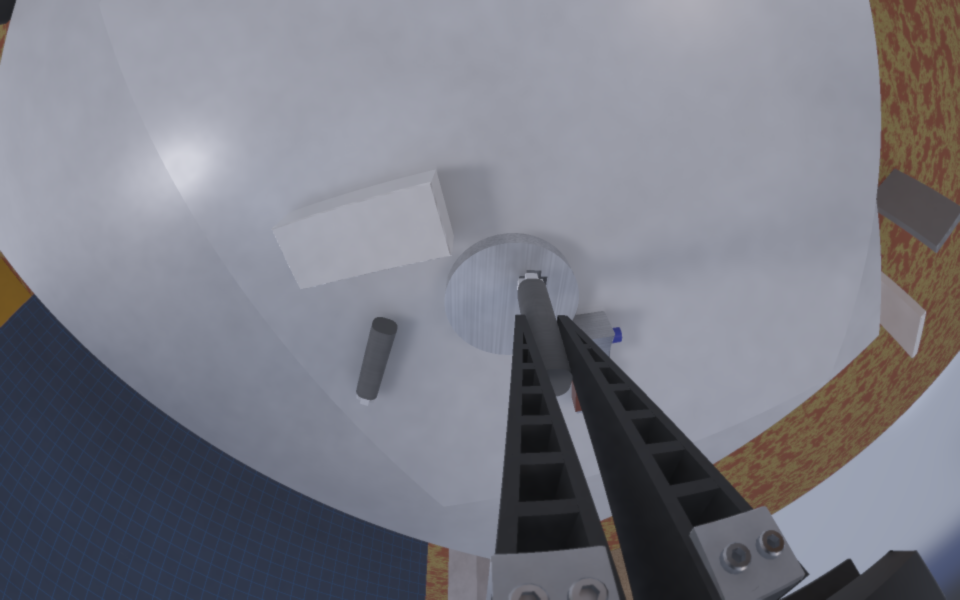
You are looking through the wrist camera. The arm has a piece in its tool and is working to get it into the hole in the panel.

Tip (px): (529, 283)
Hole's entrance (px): (532, 282)
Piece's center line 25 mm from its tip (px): (537, 314)
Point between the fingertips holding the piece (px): (540, 322)
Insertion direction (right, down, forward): [-0.02, -0.57, 0.82]
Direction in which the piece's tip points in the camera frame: [-0.02, -0.57, 0.82]
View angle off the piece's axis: 33°
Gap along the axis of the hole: 1.0 mm
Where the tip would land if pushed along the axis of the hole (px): (529, 282)
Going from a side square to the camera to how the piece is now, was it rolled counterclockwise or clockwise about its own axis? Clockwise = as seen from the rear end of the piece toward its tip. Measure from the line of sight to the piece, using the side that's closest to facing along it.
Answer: Clockwise
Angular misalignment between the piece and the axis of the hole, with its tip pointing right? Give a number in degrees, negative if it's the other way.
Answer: 0
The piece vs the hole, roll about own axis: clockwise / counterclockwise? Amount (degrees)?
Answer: 0°
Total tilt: 0°
